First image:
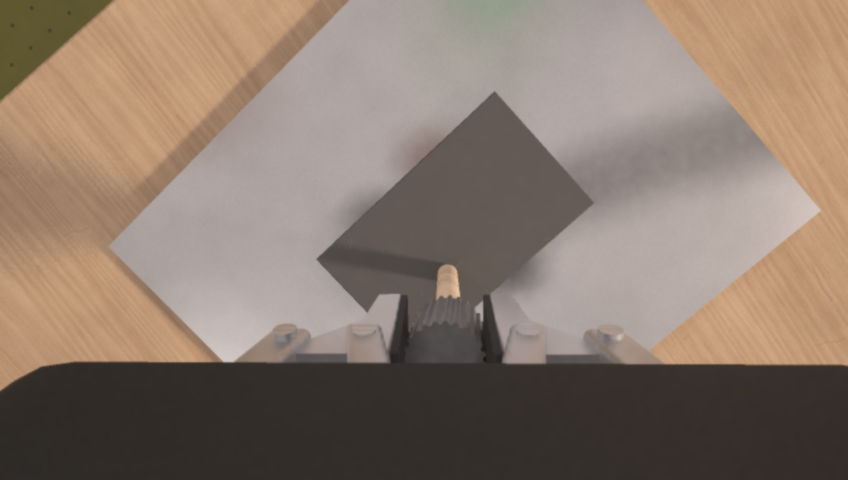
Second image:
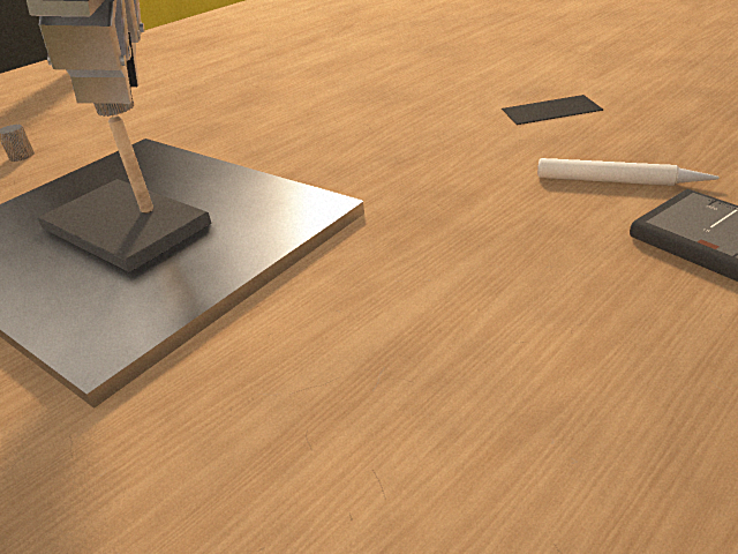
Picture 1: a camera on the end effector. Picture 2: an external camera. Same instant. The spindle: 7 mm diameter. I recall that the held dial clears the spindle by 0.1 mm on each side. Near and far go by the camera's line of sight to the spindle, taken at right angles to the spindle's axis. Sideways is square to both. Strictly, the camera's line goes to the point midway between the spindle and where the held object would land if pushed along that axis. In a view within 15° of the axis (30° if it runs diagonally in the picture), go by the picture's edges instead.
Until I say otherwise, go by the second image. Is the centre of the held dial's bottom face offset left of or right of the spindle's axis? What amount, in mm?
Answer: right, 2 mm

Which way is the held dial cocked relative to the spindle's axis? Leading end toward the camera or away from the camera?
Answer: away

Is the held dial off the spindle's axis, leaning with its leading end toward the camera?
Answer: no
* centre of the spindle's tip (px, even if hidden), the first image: [448, 316]
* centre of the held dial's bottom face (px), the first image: [448, 329]
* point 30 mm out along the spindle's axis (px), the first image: [449, 358]
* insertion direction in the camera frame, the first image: [0.04, -0.14, 0.99]
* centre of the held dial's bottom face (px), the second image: [116, 108]
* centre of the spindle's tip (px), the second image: [114, 117]
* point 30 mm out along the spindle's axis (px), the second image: [92, 56]
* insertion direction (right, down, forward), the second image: [0.11, 0.81, 0.57]
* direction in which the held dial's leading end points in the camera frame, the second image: [0.10, 0.78, 0.62]
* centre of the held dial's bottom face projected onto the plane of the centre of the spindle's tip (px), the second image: [118, 116]
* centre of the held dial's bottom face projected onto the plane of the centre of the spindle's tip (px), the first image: [448, 324]
